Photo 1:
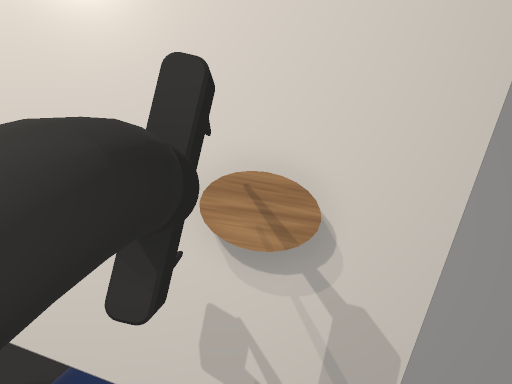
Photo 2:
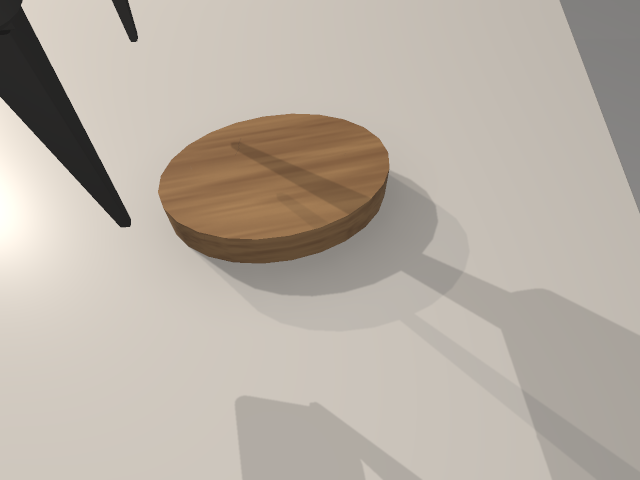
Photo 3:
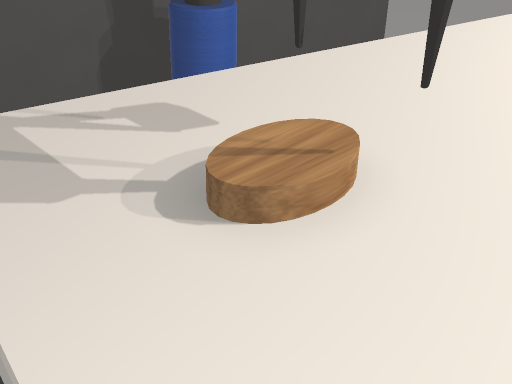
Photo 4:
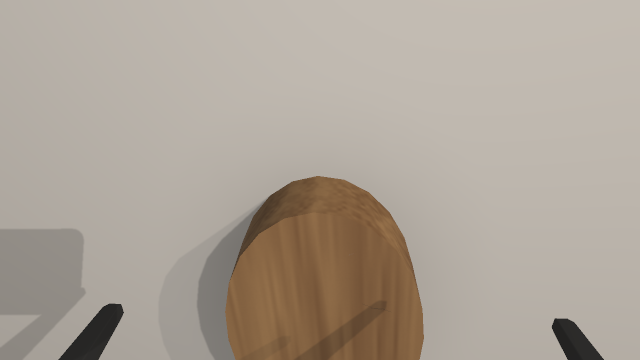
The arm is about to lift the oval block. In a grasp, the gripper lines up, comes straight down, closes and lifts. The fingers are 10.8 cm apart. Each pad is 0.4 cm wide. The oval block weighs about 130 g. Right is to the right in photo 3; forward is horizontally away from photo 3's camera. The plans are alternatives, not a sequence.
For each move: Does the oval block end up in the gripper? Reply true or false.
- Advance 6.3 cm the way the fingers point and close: false
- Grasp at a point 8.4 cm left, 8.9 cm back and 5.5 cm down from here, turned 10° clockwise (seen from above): false
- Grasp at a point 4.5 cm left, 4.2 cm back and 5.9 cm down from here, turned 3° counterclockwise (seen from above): true
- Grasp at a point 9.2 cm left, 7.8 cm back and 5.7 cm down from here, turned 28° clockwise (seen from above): false
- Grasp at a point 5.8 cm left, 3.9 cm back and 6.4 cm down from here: true
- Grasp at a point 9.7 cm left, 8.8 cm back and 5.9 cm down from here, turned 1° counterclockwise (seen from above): false
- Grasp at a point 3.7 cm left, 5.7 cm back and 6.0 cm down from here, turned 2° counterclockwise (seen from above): false
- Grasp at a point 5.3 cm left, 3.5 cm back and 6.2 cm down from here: true
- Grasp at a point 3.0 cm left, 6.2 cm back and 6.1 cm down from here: false
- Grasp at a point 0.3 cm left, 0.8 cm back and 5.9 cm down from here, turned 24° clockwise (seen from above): false
